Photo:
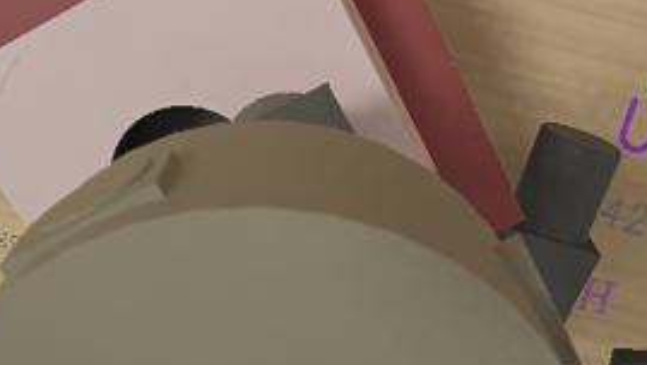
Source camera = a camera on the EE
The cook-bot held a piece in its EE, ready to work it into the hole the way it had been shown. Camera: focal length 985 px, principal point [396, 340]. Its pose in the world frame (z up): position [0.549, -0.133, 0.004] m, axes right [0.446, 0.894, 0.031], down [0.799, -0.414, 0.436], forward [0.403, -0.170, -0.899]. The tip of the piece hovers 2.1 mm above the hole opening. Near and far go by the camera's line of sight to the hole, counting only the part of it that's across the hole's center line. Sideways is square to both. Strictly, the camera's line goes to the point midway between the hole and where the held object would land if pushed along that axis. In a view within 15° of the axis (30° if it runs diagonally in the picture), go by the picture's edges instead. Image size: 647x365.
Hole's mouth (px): [189, 184]
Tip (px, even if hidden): [291, 161]
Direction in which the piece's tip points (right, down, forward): [-0.07, -0.44, 0.90]
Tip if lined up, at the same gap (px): [187, 188]
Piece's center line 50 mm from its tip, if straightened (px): [260, 294]
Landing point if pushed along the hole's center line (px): [292, 157]
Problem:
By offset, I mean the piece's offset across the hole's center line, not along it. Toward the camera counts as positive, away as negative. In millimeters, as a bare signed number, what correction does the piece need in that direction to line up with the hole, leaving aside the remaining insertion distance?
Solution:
-10.1
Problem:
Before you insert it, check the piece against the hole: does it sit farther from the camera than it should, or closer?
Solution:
Closer
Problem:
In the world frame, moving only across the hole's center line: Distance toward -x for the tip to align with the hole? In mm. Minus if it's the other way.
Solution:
+3.5
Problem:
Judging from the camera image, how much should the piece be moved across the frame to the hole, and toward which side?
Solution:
12.7 mm toward the left
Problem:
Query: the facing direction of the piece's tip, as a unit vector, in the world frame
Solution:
[-0.02, -0.04, -1.00]
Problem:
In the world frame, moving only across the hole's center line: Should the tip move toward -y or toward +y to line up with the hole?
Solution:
-y
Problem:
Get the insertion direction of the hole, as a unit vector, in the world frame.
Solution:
[0.00, 0.00, -1.00]
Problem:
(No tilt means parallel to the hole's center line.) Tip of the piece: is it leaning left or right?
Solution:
Left.
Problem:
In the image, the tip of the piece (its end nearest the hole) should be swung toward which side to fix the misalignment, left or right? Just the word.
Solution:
right
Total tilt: 2°
